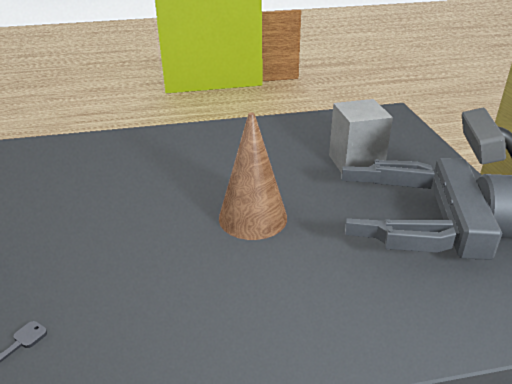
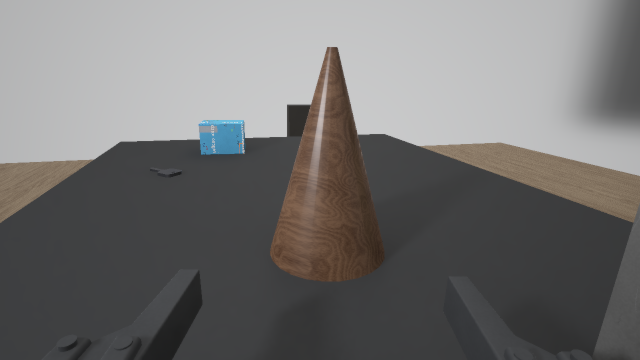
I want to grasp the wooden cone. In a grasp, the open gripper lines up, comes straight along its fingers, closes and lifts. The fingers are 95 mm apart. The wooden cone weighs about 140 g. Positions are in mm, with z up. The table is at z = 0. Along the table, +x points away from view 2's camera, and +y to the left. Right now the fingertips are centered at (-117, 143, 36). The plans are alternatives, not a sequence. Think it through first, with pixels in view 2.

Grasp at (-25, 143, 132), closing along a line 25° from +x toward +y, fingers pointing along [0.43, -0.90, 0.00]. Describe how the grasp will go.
Open fingertips: (293, 51) and (370, 39)
Their height above the table: 132 mm
Way in: clear.
Between the pads: nothing. They close 3 mm short of it.
Answer: The fingers miss it, and close on air.

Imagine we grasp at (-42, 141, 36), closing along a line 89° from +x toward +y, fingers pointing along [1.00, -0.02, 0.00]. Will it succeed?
Open fingertips: (245, 213) and (403, 217)
Their height above the table: 36 mm
Way in: clear.
The fingers overlap it by 5 mm from their tips.
They only catch its edge, so the first finger pushes it aside.
Answer: No
